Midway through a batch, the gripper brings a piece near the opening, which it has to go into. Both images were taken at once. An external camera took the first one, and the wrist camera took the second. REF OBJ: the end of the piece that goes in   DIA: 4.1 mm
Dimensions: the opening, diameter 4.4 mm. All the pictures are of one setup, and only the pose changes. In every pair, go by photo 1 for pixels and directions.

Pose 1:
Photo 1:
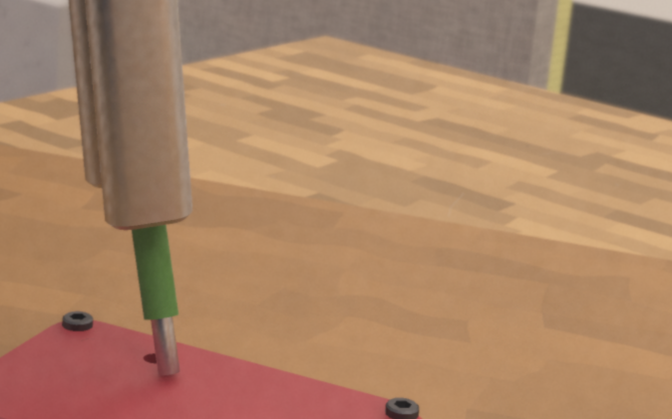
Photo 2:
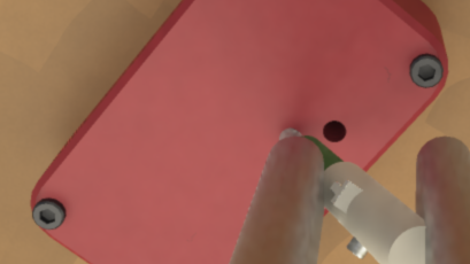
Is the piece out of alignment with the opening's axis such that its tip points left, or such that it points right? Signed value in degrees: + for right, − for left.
+11

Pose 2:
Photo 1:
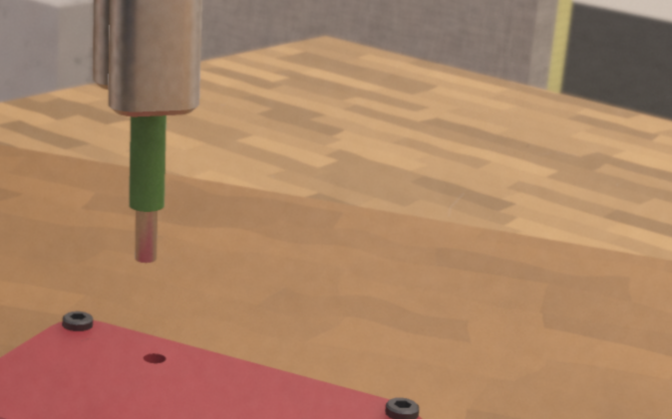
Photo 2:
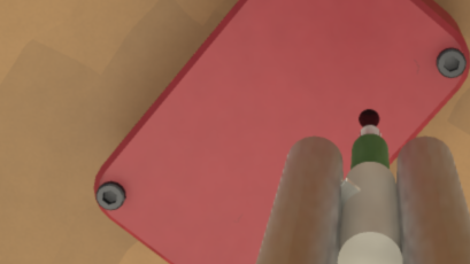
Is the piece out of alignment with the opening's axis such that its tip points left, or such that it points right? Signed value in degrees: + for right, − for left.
+2

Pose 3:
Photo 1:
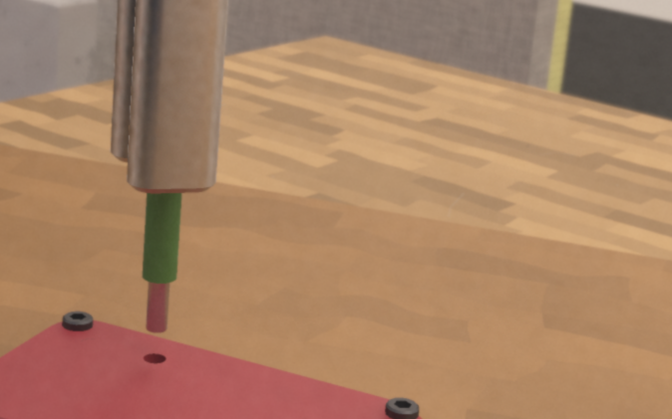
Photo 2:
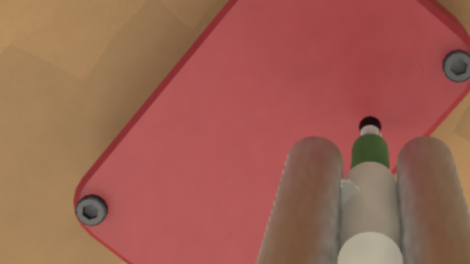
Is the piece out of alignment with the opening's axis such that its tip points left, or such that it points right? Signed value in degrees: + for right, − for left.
0
